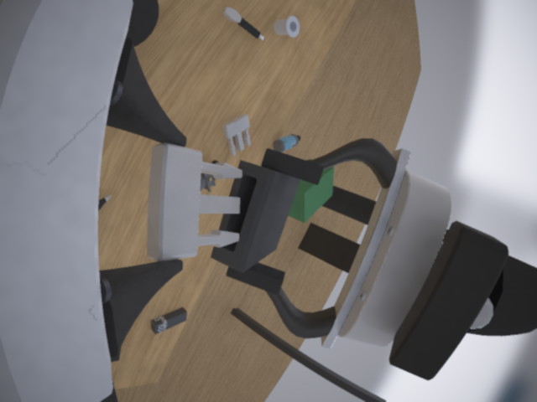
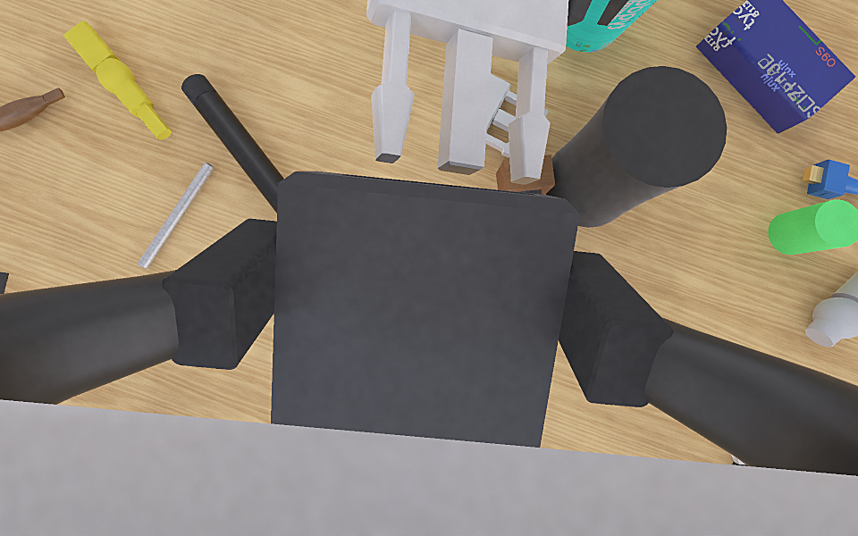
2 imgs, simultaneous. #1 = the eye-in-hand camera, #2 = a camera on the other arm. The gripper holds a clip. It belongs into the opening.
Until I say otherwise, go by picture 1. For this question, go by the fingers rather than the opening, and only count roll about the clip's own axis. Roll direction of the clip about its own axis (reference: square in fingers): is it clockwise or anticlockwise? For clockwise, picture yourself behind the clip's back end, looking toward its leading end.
clockwise
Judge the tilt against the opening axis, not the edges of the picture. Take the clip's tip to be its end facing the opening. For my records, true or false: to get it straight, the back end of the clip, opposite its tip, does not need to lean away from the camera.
True
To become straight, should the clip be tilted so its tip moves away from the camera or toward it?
It should be tilted so its tip moves away from the camera.
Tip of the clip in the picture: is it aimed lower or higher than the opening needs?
lower
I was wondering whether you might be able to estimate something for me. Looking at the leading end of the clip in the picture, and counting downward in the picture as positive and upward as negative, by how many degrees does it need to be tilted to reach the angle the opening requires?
-5.1°
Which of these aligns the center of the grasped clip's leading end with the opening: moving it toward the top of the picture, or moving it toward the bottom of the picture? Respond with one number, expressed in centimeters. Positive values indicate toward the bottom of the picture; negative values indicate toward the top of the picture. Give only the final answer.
0.4
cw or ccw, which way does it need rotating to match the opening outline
cw
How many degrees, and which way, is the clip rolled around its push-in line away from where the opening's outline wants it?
17.6° counterclockwise.
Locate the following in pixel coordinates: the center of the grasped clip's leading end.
(234, 205)
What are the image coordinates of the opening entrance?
(238, 213)
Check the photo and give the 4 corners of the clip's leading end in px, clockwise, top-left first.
(231, 170), (242, 169), (238, 241), (228, 239)
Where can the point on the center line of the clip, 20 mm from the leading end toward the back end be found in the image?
(203, 204)
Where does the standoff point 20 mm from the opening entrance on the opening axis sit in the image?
(218, 217)
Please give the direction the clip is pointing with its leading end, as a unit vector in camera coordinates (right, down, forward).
[0.52, 0.04, 0.85]
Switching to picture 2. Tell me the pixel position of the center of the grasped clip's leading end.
(460, 170)
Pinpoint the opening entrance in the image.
(439, 184)
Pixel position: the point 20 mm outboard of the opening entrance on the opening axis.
(450, 72)
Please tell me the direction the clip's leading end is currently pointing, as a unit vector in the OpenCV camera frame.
[-0.07, 1.00, -0.04]
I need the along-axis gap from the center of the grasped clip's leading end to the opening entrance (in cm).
0.3 cm
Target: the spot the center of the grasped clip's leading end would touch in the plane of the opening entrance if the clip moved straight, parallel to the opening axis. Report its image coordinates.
(458, 186)
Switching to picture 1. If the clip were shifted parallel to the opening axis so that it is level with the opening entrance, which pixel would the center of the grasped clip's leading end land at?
(237, 205)
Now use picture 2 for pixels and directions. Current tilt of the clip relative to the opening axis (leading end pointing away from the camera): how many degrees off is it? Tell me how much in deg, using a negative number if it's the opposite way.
-14.2
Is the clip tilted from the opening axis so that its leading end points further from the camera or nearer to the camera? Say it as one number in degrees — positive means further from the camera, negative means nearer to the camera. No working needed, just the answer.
-14.2
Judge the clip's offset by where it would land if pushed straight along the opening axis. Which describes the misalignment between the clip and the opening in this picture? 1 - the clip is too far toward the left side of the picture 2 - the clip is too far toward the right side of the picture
2
